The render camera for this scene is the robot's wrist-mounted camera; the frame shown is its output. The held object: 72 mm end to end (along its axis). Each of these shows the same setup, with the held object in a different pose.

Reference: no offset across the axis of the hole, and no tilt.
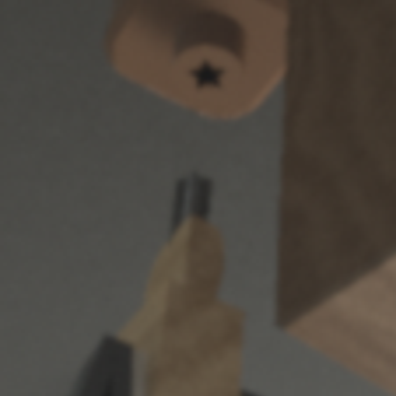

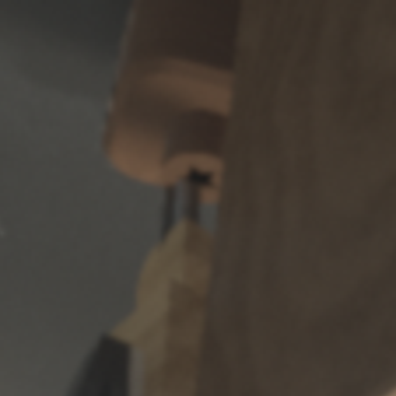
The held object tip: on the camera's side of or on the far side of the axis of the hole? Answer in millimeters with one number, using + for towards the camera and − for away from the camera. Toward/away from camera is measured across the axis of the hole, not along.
+4.0
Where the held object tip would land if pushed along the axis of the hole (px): (188, 158)
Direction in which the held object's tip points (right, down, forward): [0.05, -0.71, 0.70]

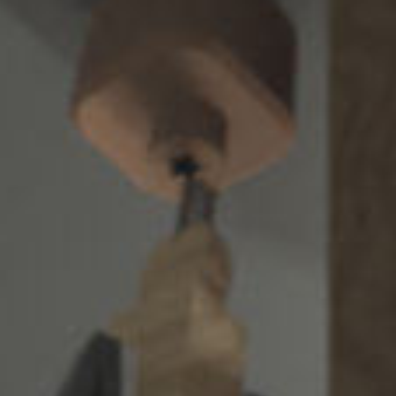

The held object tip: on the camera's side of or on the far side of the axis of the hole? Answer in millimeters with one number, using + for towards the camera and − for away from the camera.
-0.7
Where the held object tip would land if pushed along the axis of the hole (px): (200, 172)
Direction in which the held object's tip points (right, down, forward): [0.11, -0.71, 0.69]

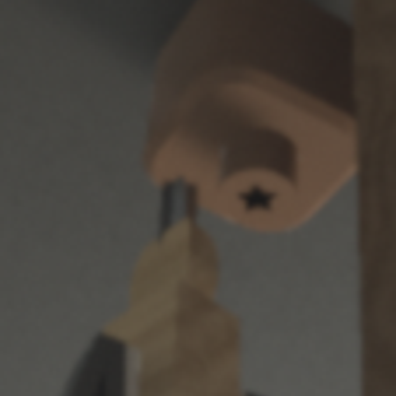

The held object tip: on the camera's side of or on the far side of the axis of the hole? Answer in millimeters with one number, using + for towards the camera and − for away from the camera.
+1.2
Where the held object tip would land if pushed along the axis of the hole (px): (179, 185)
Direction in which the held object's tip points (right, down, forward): [0.04, -0.72, 0.70]

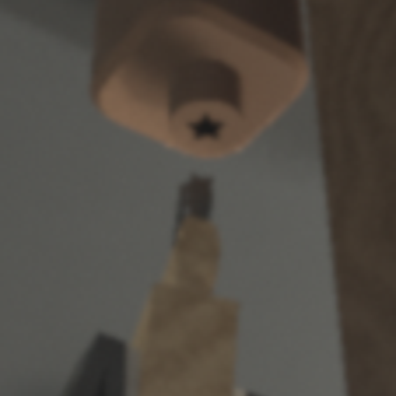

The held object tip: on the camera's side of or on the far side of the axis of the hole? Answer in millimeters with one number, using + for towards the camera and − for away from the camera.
+1.0
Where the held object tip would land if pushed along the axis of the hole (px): (197, 123)
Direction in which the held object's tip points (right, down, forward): [0.09, -0.74, 0.67]

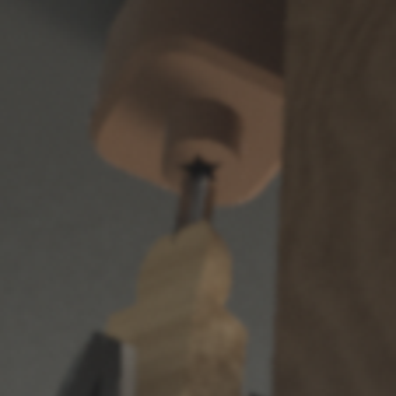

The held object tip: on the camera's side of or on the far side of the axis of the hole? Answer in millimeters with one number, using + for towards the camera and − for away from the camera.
-1.7
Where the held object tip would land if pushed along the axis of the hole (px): (198, 178)
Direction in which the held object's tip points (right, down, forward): [0.11, -0.72, 0.68]

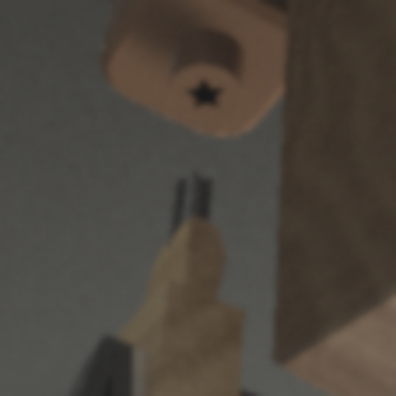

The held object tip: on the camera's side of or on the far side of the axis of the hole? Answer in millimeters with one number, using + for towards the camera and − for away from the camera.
0.0
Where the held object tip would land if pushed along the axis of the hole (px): (205, 95)
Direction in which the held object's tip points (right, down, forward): [0.09, -0.74, 0.67]

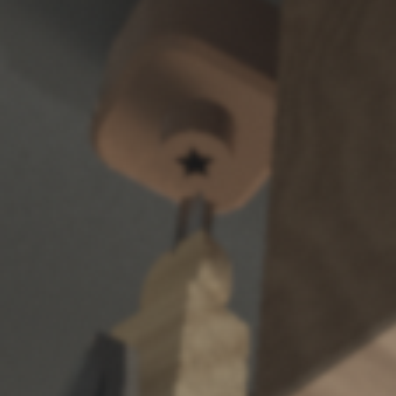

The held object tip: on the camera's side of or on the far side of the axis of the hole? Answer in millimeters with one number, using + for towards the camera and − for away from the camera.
-1.0
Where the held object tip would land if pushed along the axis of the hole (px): (201, 170)
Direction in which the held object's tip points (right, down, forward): [0.10, -0.66, 0.74]
